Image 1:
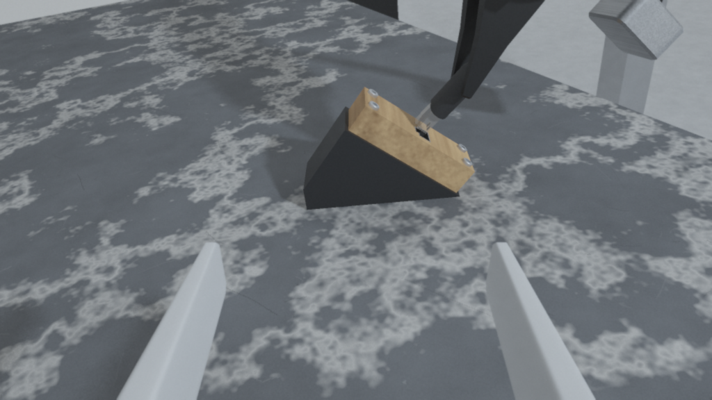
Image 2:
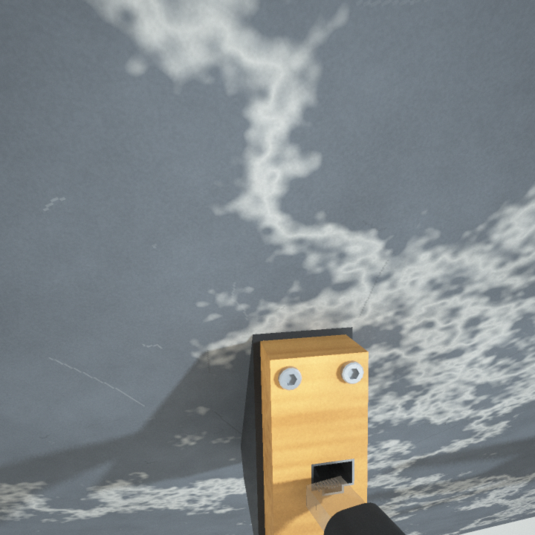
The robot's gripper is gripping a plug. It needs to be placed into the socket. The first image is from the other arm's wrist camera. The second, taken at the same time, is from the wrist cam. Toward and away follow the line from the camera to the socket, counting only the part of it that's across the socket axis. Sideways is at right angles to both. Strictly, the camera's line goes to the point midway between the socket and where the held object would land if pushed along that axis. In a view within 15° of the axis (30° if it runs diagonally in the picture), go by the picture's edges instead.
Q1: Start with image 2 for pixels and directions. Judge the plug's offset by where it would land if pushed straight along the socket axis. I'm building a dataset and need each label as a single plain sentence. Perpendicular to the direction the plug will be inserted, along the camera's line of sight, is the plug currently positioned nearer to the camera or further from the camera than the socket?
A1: It is positioned further from the camera.
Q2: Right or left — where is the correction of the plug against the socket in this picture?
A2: Right
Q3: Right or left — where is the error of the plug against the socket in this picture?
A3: Left
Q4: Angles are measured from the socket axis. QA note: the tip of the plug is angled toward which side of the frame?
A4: Left
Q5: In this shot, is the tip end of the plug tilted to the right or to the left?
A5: It's tilted to the left.
